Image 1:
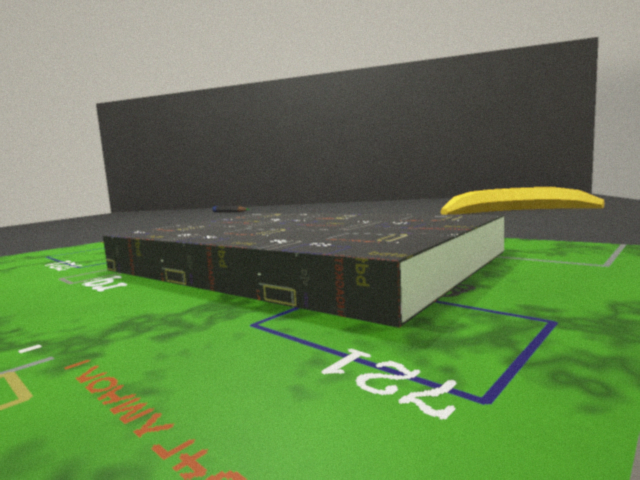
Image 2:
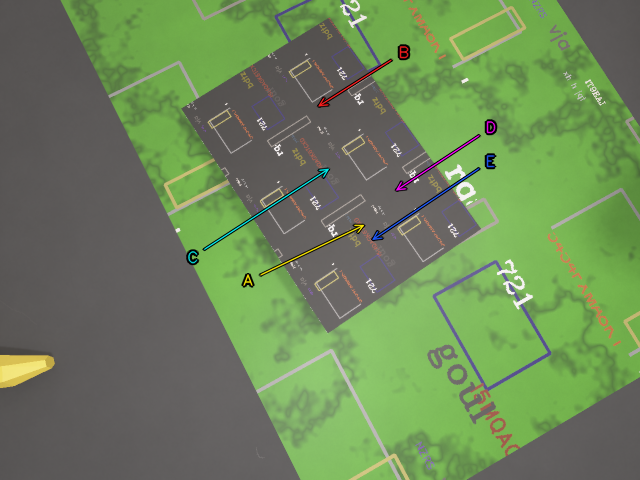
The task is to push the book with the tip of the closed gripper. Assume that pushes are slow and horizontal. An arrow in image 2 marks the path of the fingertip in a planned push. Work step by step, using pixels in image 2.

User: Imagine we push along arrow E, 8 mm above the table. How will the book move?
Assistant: Center of mass: [328, 172]
Path: [478, 168] to [373, 239]
Looking along the push, its line passes 60 mm left of the center of mass.
Pushing on the left turns it clockwise.
Answer: It slides, and turns clockwise by about 30° (seen from above).
